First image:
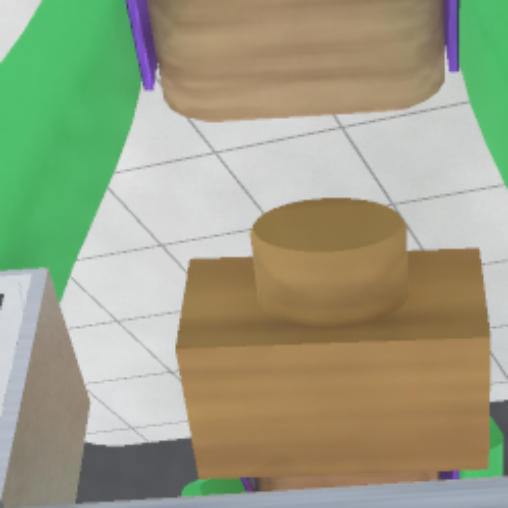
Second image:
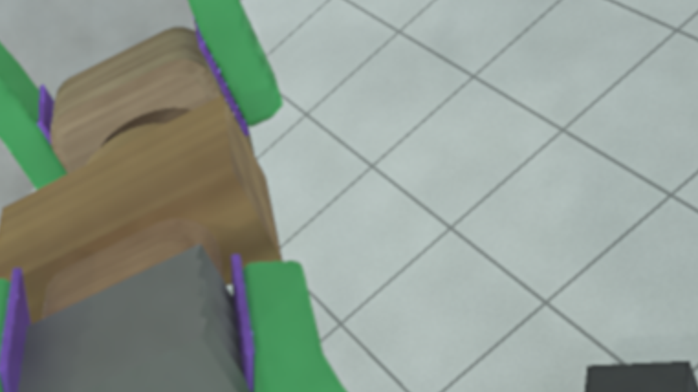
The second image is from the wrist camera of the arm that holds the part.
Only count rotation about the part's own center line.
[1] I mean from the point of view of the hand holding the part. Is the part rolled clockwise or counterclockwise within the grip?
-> Counterclockwise
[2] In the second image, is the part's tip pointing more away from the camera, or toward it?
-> Away
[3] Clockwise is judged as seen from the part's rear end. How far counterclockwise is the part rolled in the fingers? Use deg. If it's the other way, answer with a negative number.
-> +25
